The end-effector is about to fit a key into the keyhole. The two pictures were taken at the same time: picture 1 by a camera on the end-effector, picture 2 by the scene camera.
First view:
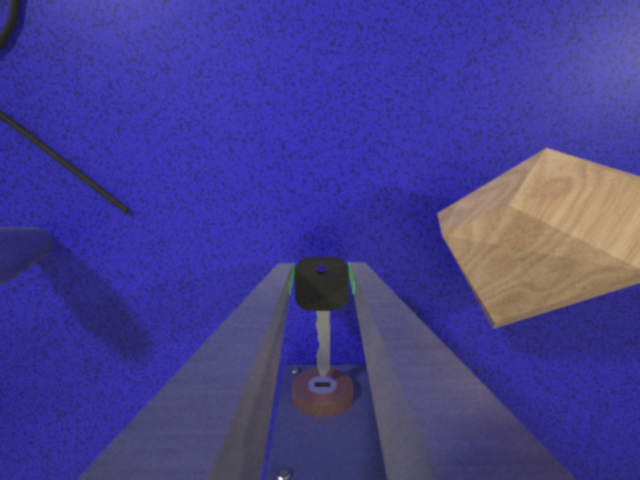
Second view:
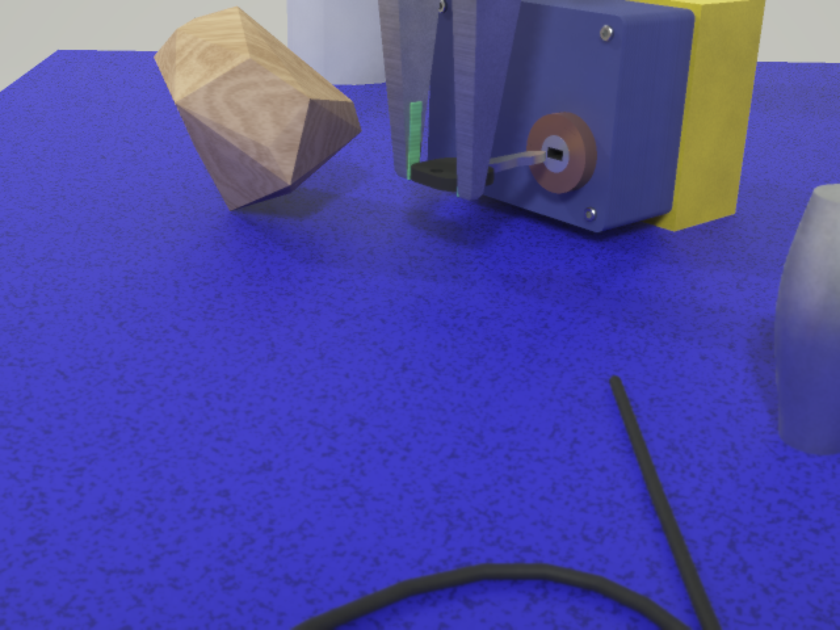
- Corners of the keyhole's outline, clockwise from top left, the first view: [314, 382], [330, 382], [330, 387], [314, 387]
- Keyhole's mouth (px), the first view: [322, 384]
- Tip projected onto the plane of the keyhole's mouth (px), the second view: [554, 153]
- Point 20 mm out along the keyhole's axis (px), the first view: [322, 341]
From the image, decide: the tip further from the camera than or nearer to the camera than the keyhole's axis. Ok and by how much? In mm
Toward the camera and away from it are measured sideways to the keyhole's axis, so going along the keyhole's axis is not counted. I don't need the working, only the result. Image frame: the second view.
Further, 0.1 mm
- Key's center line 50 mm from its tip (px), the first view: [321, 258]
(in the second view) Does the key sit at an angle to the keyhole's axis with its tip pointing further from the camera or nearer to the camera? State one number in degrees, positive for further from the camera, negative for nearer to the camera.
0
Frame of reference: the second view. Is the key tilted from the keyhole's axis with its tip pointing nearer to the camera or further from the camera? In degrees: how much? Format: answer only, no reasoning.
0°
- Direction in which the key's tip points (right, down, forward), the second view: [0.75, -0.23, 0.62]
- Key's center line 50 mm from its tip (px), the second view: [426, 179]
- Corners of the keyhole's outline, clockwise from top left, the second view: [547, 146], [563, 150], [562, 161], [547, 157]
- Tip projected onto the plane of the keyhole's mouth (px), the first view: [323, 384]
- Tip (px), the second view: [543, 155]
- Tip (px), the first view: [322, 373]
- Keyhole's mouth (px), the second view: [555, 154]
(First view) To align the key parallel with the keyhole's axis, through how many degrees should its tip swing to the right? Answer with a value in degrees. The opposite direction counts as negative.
0
